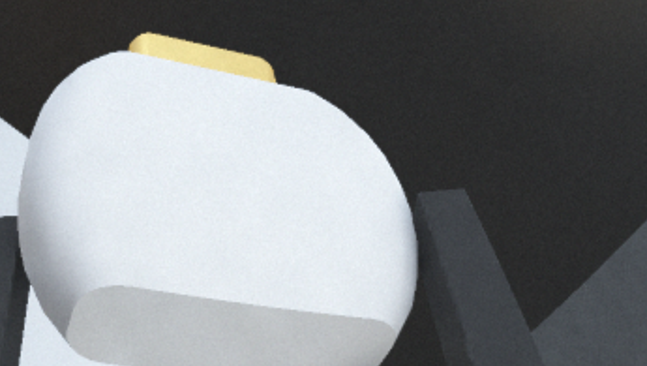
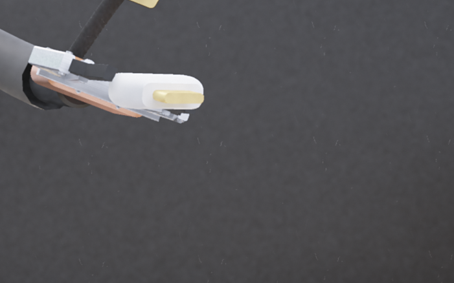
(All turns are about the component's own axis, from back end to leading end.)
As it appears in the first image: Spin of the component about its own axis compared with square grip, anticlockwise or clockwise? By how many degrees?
Clockwise, 19.2°

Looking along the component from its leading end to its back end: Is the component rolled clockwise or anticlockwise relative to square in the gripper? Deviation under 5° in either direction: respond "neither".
Anticlockwise
